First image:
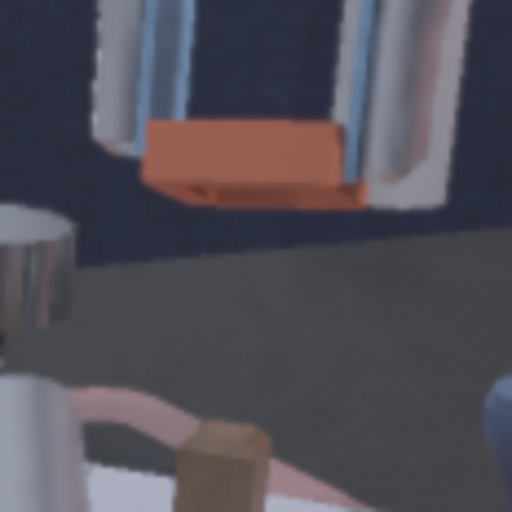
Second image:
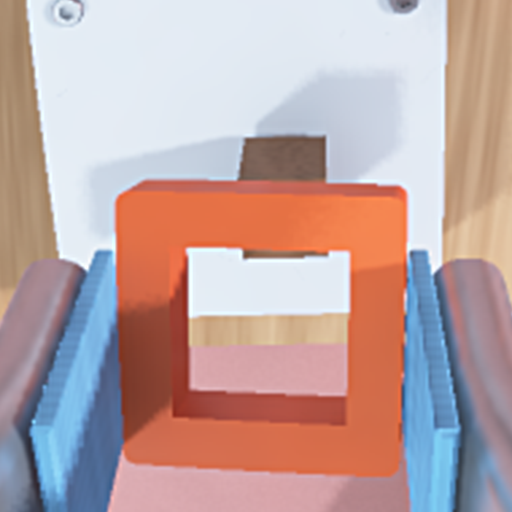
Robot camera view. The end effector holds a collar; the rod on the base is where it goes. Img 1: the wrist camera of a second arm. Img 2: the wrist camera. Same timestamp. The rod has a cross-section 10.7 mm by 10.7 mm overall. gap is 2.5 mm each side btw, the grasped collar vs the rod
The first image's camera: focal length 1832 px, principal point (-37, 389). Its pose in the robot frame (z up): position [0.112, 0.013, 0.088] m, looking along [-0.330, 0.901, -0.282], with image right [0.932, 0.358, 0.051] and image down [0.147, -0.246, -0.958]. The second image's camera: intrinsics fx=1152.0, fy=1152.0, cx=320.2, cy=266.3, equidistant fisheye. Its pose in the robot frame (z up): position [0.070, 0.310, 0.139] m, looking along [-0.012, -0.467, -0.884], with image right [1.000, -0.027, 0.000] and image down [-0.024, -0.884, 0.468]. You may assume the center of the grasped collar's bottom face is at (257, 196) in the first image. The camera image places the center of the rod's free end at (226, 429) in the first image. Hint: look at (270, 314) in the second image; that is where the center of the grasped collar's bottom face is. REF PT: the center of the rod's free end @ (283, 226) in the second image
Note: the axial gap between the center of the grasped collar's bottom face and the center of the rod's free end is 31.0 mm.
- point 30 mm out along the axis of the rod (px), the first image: (247, 210)
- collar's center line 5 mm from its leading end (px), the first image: (259, 159)
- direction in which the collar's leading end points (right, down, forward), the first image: [-0.07, 1.00, 0.00]
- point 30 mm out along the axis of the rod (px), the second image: (274, 360)
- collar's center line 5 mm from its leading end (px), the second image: (263, 328)
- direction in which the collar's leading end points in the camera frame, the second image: [0.09, -0.21, 0.97]
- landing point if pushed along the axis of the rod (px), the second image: (280, 182)
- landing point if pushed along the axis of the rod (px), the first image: (235, 418)
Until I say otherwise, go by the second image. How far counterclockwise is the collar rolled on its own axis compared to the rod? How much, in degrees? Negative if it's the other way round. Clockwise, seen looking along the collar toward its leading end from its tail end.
-1.5
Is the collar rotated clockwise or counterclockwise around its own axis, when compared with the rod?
clockwise
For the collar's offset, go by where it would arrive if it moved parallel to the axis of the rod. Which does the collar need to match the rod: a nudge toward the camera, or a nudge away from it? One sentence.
It needs a nudge away from the camera.
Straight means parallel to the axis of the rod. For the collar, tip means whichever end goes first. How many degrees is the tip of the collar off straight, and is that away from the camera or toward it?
15.2°, away from the camera
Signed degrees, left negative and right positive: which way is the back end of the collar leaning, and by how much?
-6.4°
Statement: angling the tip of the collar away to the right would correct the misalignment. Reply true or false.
false
